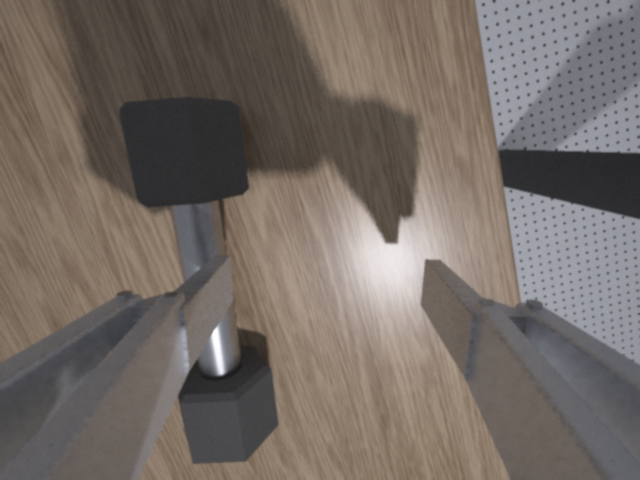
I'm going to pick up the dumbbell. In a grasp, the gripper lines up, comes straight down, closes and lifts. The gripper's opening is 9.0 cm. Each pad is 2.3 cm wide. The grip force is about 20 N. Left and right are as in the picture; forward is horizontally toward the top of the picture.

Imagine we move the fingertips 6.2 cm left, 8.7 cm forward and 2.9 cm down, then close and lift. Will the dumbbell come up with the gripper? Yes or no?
No
